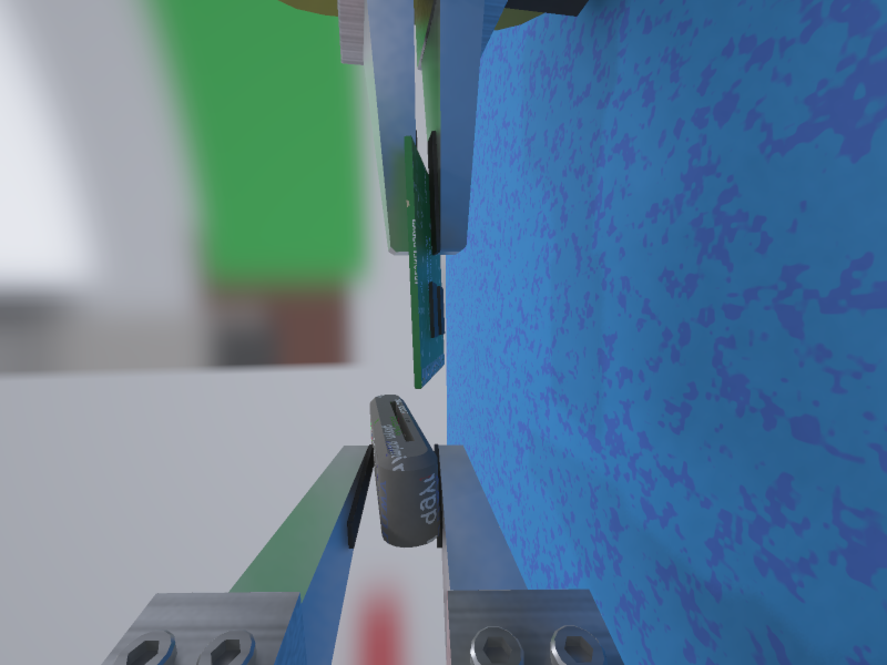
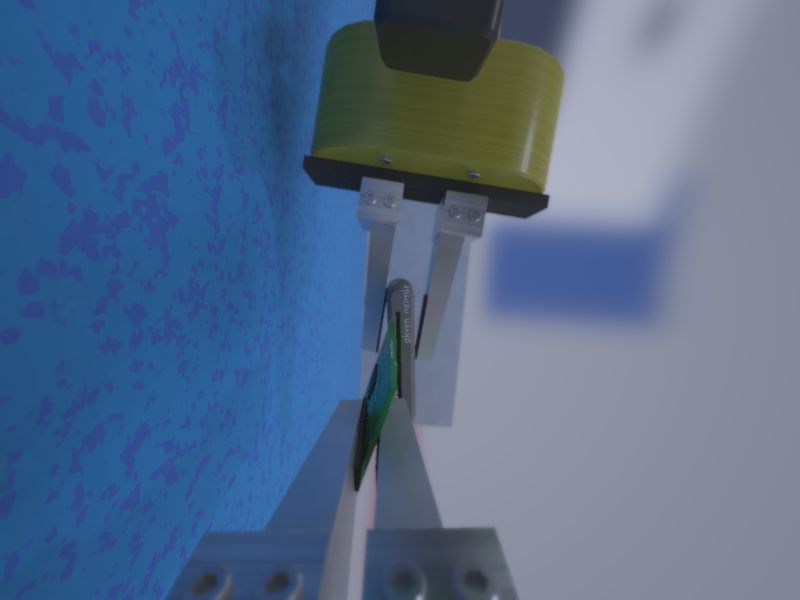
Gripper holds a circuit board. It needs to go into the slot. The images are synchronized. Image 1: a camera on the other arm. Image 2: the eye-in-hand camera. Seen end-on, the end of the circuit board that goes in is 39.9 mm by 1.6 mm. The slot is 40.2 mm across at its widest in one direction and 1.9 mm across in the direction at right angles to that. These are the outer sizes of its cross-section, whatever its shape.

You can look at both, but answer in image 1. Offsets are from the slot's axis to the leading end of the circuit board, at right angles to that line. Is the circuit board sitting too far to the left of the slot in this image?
No
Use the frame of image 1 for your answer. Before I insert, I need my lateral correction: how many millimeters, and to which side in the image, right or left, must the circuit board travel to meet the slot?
9 mm, left
